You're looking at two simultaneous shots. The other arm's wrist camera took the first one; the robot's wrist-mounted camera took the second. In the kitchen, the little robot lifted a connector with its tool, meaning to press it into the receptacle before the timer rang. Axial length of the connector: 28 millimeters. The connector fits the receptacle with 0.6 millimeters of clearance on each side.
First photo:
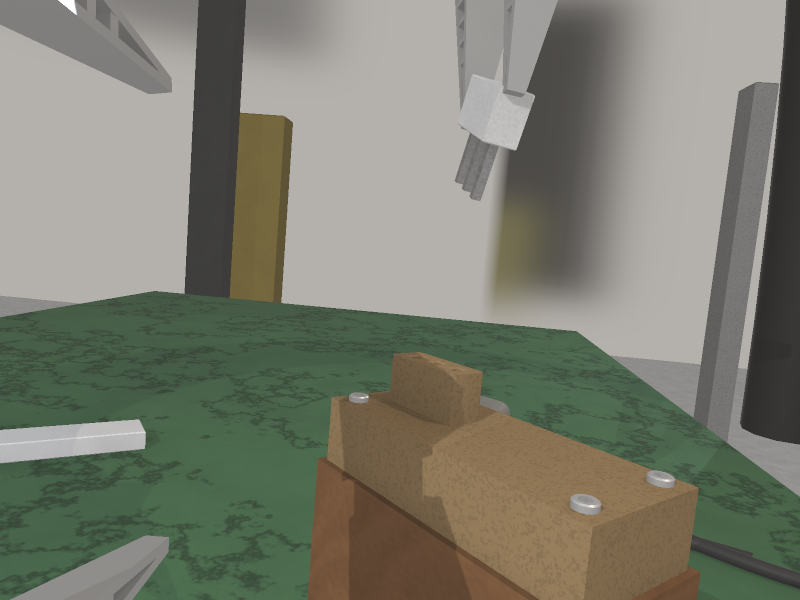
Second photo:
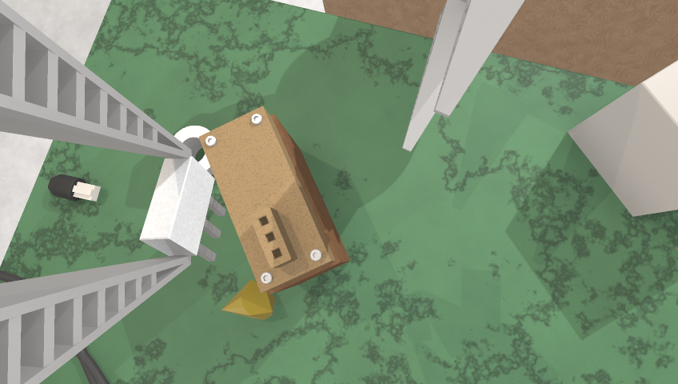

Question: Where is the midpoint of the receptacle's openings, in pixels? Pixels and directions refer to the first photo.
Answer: (436, 362)
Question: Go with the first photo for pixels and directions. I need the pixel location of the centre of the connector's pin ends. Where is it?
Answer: (466, 190)
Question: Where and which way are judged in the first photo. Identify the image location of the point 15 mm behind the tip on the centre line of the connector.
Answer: (484, 135)
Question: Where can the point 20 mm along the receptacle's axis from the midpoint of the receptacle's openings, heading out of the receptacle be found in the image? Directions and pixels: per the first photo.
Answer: (442, 289)
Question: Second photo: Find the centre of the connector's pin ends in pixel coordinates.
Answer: (217, 234)
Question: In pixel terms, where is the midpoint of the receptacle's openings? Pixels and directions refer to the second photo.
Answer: (269, 237)
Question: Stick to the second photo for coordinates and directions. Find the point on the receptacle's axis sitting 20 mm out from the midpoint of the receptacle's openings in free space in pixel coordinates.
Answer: (256, 234)
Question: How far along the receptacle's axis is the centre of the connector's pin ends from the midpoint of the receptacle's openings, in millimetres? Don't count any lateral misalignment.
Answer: 47.1 mm
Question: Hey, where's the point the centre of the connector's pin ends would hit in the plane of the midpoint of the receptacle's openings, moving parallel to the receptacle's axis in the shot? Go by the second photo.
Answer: (259, 240)
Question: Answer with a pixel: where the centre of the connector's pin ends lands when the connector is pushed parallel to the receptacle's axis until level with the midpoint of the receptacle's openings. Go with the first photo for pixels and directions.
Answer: (450, 362)
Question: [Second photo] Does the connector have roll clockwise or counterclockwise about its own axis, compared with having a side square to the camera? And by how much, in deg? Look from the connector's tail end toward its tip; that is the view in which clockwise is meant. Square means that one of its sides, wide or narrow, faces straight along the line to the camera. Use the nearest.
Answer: 33.2° counterclockwise
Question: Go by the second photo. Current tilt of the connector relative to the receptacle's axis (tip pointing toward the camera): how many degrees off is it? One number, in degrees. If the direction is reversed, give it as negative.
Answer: 10.3
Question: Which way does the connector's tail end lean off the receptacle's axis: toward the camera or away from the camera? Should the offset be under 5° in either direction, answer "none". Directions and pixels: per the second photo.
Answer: away
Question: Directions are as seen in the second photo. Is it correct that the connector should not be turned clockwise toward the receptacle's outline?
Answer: Yes
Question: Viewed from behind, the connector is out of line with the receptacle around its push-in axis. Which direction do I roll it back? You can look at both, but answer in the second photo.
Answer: Counterclockwise
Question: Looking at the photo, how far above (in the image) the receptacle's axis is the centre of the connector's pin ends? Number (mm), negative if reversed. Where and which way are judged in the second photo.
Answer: -2.1
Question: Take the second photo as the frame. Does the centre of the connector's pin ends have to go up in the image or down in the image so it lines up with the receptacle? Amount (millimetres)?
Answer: 2.1 mm up
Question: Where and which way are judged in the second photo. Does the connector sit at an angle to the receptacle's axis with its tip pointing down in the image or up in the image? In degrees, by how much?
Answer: 17.4° down
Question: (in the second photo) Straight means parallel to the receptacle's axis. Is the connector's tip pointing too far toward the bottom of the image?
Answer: Yes
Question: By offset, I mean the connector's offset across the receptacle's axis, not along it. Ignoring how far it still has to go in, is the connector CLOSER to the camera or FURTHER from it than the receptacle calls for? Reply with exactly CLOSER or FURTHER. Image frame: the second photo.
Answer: FURTHER
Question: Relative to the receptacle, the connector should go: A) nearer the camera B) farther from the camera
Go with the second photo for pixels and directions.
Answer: A
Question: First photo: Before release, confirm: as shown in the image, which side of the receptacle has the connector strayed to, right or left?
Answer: Right
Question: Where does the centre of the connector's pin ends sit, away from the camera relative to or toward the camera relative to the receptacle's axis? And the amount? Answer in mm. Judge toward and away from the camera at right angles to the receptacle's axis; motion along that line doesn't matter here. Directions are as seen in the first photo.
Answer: 2.8 mm away
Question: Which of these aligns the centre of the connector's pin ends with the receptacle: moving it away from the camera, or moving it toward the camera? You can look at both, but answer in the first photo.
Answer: toward
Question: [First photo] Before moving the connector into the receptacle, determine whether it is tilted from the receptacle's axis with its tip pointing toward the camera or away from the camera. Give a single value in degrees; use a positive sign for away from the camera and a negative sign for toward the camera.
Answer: 15.8
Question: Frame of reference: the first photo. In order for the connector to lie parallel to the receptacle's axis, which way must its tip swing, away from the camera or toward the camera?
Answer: toward
